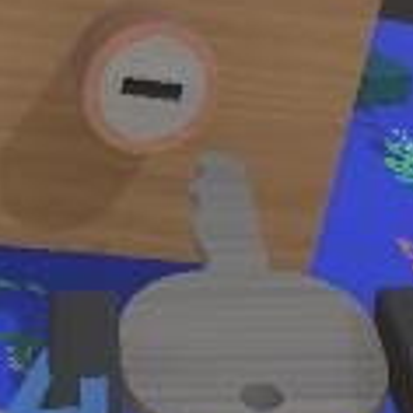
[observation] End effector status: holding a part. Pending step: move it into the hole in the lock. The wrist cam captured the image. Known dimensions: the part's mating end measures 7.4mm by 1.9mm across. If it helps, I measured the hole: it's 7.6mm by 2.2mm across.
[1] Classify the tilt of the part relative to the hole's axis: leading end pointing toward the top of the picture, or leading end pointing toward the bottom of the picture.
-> Up
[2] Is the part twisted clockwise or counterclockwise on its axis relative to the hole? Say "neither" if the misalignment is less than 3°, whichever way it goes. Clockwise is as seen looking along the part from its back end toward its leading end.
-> Counterclockwise
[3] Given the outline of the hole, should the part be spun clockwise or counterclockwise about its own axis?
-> Clockwise
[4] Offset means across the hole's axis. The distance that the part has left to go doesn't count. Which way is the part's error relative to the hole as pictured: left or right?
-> Right
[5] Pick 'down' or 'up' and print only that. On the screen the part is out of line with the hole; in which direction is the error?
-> down
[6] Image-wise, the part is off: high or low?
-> Low
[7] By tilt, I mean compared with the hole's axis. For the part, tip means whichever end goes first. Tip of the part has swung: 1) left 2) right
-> 2
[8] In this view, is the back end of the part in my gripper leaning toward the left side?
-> Yes
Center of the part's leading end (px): (210, 157)
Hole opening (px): (152, 88)
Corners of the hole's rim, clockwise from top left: (124, 76), (183, 84), (179, 101), (120, 93)
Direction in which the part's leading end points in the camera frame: [-0.07, -0.37, 0.93]
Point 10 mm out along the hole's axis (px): (172, 119)
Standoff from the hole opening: 1.7 mm
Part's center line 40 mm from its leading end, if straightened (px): (325, 323)
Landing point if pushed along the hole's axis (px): (206, 151)
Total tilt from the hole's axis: 12°
